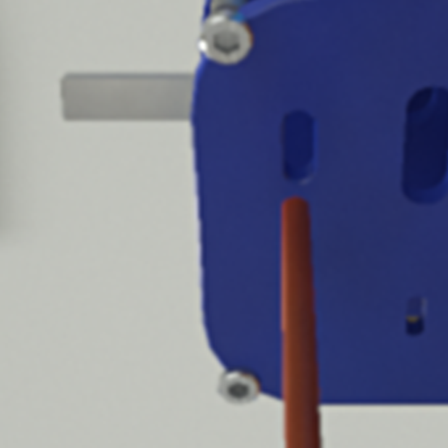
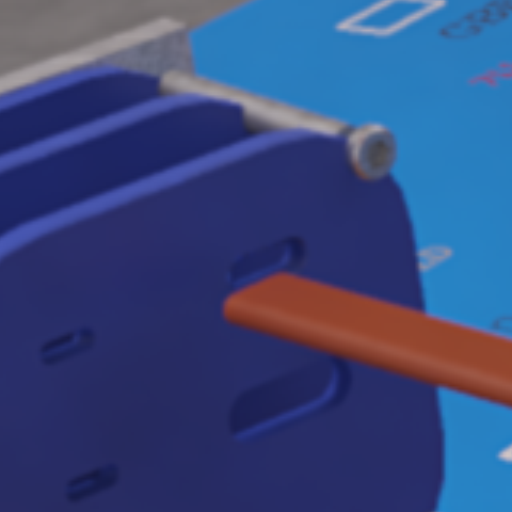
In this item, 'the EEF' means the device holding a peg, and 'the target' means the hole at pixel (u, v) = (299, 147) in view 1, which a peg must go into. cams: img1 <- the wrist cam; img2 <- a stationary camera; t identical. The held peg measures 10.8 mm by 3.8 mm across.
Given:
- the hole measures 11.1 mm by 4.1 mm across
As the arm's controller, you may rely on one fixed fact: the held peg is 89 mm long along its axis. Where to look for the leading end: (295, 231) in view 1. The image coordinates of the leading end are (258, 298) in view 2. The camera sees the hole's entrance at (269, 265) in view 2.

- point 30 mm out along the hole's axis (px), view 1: (301, 276)
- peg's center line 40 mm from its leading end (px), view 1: (301, 409)
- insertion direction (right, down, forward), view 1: [0.00, -0.62, 0.79]
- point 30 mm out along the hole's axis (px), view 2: (417, 319)
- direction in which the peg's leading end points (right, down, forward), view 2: [-0.71, -0.21, 0.67]
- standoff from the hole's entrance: 8.9 mm
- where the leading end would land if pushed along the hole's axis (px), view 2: (215, 282)
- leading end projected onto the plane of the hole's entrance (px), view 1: (295, 196)

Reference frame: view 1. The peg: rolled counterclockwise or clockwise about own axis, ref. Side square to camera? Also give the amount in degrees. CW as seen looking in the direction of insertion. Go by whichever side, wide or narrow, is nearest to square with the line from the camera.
clockwise, 2°

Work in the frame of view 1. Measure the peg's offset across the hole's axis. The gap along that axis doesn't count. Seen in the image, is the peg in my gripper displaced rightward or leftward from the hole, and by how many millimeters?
Leftward, 0.7 mm

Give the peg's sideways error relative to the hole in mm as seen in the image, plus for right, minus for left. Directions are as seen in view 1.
-0.7 mm

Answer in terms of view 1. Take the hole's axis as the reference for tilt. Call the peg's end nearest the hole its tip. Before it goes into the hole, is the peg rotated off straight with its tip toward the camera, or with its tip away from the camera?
It's rotated with its tip away from the camera.

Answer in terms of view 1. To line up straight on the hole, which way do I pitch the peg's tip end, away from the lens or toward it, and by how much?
Toward the lens, 5°

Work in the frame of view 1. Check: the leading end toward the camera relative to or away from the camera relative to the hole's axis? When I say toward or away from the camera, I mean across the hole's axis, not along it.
away

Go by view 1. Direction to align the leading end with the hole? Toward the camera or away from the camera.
toward

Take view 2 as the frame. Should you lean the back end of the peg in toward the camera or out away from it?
toward

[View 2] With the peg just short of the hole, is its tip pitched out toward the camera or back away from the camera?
Out toward the camera

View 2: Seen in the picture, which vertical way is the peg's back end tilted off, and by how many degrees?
Up, 3°
